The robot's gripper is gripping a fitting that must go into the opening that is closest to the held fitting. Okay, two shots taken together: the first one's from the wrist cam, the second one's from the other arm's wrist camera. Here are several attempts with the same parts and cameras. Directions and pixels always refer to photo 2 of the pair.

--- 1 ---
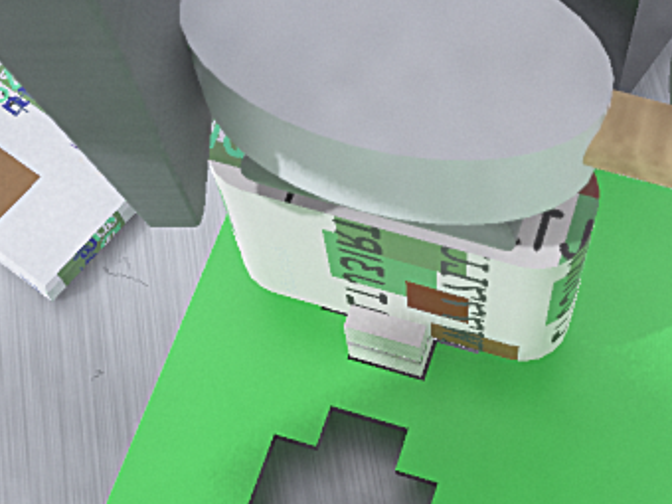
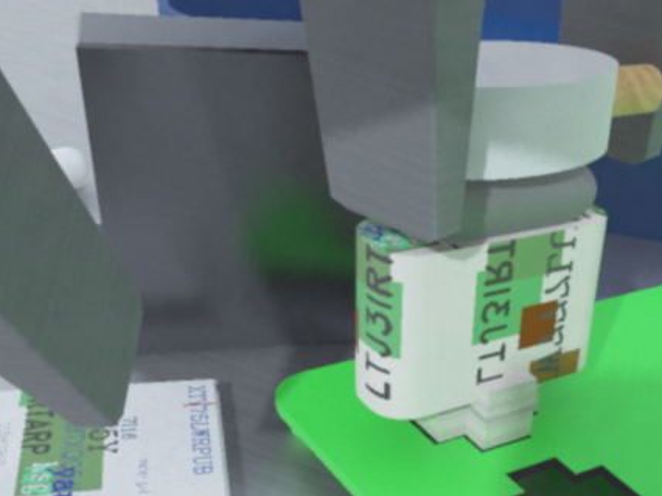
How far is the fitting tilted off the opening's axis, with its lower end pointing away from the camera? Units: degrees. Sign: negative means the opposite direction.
0

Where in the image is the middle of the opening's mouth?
[471, 414]

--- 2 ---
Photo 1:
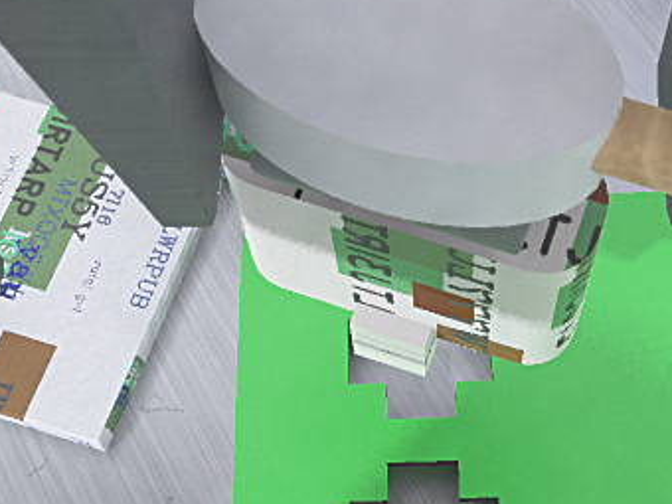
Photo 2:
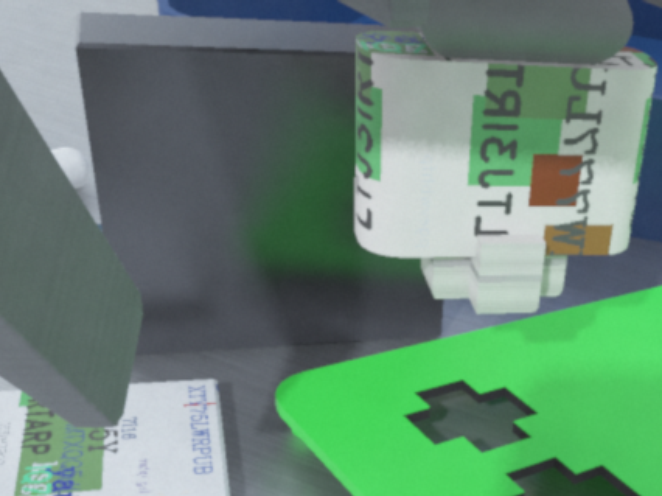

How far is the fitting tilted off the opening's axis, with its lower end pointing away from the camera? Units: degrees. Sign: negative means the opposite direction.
0

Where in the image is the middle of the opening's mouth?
[471, 414]
